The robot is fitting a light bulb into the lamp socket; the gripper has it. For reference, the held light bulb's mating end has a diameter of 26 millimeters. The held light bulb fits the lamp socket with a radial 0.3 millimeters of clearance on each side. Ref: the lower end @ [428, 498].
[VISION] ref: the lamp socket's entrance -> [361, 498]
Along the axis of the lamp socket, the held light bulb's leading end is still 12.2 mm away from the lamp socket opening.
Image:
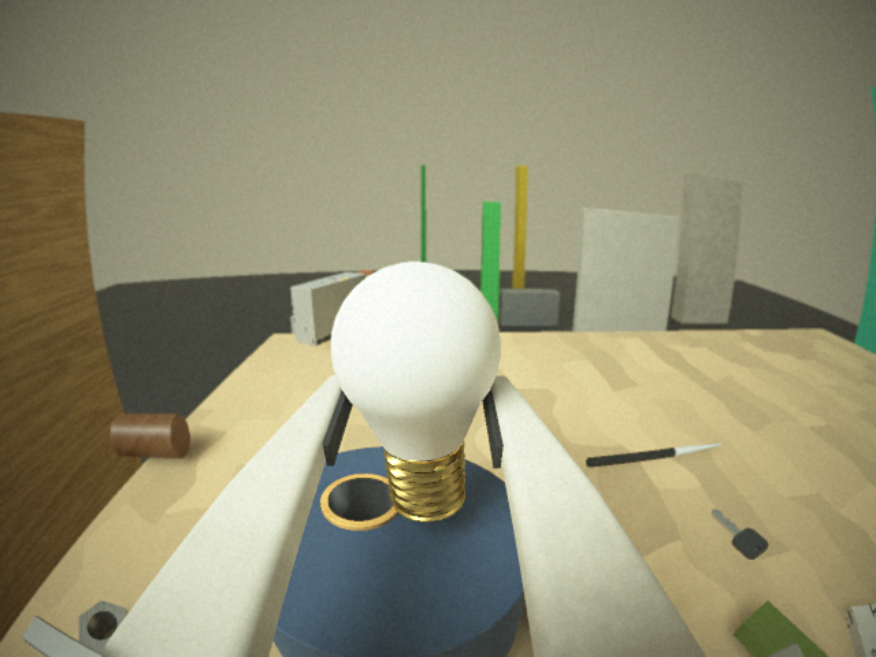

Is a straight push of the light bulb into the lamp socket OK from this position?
No. Tilt the light bulb's back end 3 degrees to the right, pivoting on its lower end. Shift the light bulb 0.0244 m to the left and 0.0166 m away from the viewer. Then slide it straight in.
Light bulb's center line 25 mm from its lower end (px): [423, 438]
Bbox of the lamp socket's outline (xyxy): [327, 477, 395, 521]
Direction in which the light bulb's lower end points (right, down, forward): [0.05, 0.95, 0.30]
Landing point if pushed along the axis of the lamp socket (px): [428, 523]
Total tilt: 3 degrees
